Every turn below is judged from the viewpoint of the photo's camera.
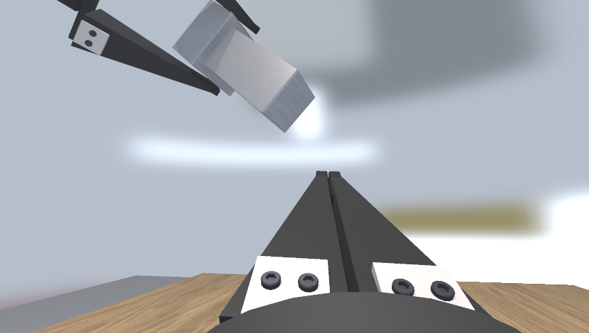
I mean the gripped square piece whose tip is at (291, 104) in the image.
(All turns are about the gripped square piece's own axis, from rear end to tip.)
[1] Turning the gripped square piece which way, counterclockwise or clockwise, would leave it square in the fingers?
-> Counterclockwise
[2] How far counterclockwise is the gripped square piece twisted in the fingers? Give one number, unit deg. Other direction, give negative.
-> -13
